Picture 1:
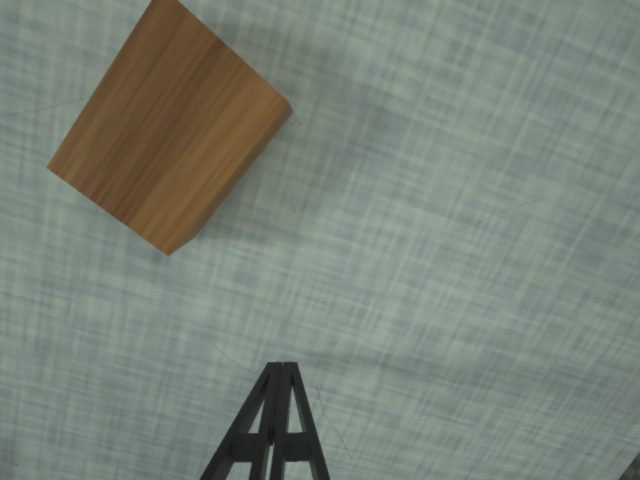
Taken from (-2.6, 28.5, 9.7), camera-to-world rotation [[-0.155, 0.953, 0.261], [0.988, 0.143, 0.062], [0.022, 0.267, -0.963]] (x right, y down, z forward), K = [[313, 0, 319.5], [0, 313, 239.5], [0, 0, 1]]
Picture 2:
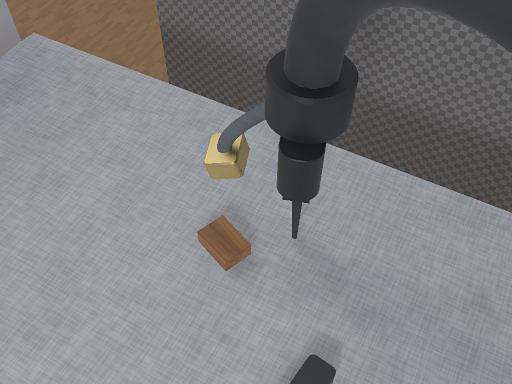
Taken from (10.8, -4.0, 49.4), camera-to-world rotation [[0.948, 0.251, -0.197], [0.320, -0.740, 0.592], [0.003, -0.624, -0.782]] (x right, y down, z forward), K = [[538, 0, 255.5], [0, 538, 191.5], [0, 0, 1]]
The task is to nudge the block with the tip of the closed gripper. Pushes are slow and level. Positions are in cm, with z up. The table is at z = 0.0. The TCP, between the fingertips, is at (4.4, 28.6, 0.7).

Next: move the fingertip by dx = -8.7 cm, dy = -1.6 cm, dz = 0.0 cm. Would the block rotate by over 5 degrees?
Yes.

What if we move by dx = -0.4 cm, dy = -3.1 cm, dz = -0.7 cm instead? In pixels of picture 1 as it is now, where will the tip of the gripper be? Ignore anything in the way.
(195, 335)
